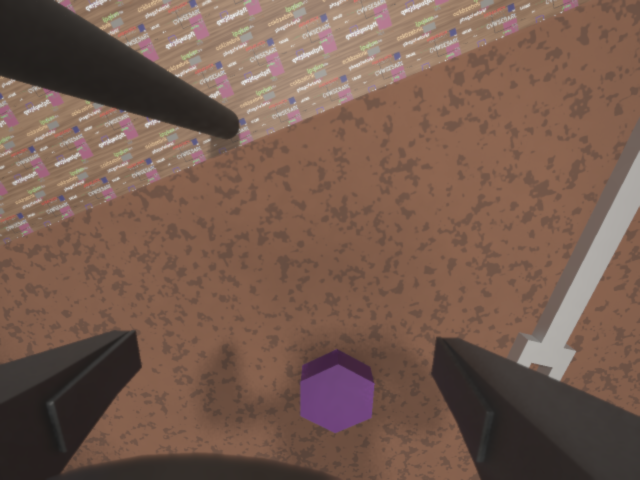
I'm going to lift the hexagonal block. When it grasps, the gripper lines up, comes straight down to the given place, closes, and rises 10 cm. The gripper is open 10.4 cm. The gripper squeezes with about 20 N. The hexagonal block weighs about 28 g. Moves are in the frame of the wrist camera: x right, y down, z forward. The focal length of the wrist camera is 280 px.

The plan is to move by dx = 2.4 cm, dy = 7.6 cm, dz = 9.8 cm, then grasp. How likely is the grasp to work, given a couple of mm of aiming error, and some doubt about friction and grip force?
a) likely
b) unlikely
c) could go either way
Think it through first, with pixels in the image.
Open fingertips: [262, 402] and [410, 405]
Their height above the table: 0.8 cm
Way in: clear.
The fingers overlap it by 0.8 cm from their tips.
Width at the pads: 4.7 cm
Once gripped, the pads press on it head-on.
Weight: about 28 g
Center of mass: [336, 390], 1.1 cm horizontally from the middle of where it's gripped
The pads can hold that.
Answer: a

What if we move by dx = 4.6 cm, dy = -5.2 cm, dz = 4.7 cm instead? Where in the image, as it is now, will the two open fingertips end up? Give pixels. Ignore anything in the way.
[285, 214] and [484, 218]

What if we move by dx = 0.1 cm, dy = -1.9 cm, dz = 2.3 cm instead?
[177, 284] and [414, 289]
